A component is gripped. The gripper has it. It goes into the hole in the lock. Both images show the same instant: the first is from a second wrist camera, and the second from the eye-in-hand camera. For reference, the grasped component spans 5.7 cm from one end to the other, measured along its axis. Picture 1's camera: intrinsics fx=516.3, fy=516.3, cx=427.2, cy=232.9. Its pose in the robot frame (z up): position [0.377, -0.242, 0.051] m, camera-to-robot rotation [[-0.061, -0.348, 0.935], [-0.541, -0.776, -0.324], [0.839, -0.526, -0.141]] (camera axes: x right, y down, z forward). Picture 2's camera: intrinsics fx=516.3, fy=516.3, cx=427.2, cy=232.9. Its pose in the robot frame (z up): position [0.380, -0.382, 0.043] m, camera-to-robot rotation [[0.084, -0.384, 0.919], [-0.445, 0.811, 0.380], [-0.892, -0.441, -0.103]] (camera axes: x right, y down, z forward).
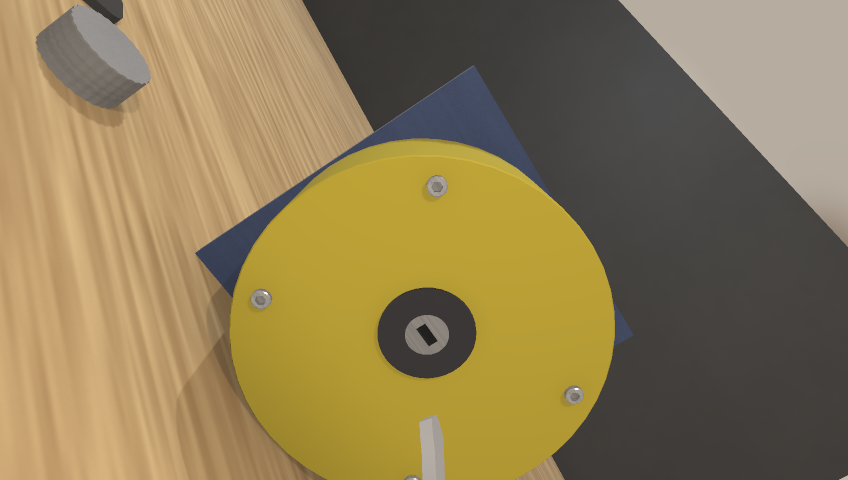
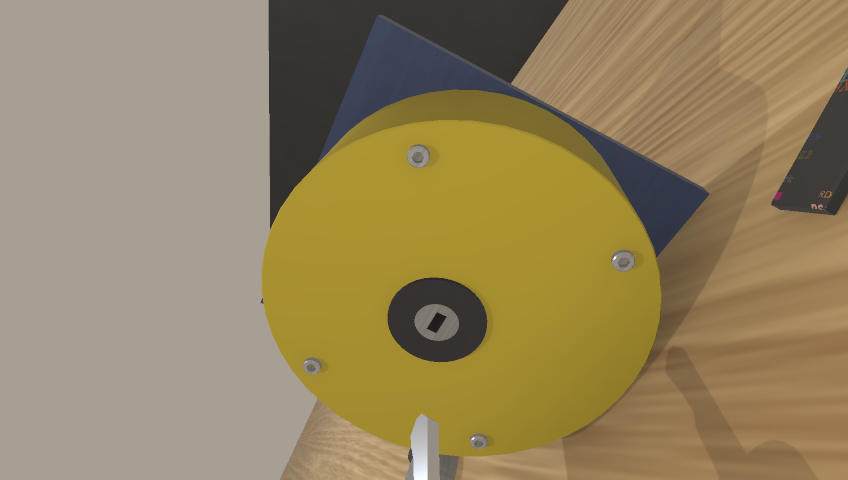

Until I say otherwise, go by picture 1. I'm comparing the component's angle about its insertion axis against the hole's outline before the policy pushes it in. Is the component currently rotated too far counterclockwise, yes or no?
No.
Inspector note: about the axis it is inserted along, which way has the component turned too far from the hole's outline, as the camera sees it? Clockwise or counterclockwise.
clockwise
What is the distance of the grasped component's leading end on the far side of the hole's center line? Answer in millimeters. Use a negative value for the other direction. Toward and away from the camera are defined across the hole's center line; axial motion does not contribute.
1.2
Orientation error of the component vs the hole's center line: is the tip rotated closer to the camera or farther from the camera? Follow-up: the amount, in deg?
closer, 7°
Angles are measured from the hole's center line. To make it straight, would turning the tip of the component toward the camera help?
No
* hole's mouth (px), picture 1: (427, 335)
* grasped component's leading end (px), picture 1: (431, 419)
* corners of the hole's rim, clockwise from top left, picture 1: (416, 328), (425, 323), (437, 341), (428, 346)
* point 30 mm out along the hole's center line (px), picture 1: (429, 400)
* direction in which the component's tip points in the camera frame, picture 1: [0.00, -0.41, 0.91]
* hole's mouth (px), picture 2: (436, 322)
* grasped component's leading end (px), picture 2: (424, 419)
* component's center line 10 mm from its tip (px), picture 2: (424, 457)
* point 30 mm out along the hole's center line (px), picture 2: (423, 403)
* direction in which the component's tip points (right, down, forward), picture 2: [0.00, -0.41, 0.91]
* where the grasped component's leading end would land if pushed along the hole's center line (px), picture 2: (439, 320)
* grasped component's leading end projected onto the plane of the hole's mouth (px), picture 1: (427, 338)
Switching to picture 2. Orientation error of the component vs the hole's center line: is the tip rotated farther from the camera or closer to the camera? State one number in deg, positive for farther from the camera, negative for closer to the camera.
3
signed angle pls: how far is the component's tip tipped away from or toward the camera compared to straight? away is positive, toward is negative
+3°
